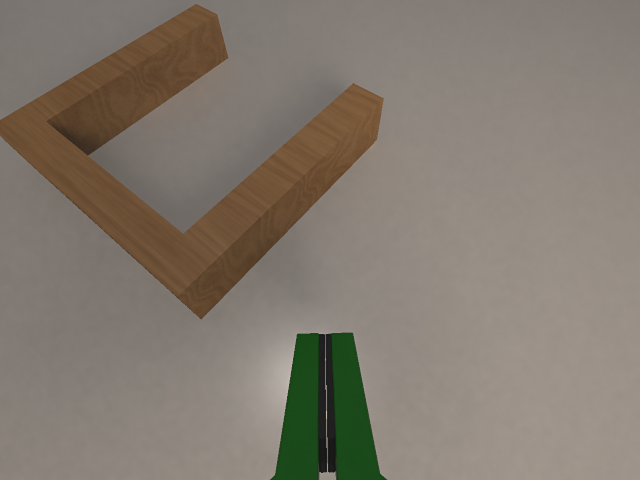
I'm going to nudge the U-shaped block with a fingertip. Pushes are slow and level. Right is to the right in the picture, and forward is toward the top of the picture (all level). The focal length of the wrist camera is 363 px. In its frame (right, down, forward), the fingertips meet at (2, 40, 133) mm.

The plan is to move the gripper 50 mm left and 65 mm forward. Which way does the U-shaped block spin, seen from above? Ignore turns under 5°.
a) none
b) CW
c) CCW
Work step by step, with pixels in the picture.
The push goes from (325, 348) to (213, 202).
In the picture, it goes mostly up.
The center of mass is at (175, 151). Projected to the push's height, it's at (170, 141).
The push's line passes through the center of mass.
Pushing up, through the center of mass, slides it with almost no turn.
Answer: a
